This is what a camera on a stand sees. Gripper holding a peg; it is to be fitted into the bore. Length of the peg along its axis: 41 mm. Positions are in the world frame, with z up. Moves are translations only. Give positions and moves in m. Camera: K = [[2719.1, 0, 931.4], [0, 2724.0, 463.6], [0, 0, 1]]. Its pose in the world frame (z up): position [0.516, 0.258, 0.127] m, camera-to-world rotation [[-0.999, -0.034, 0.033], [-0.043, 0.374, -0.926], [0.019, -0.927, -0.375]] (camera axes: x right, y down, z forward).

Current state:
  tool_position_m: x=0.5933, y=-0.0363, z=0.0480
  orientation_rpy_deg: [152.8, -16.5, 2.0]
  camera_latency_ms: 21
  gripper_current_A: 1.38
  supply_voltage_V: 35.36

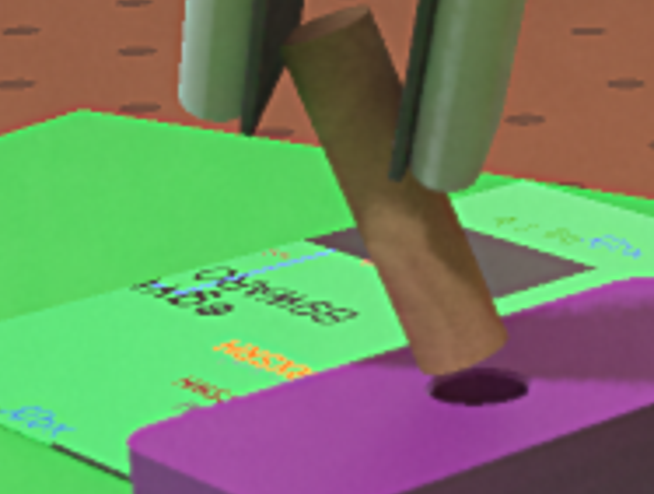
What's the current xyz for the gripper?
x=0.5933, y=-0.0363, z=0.0480
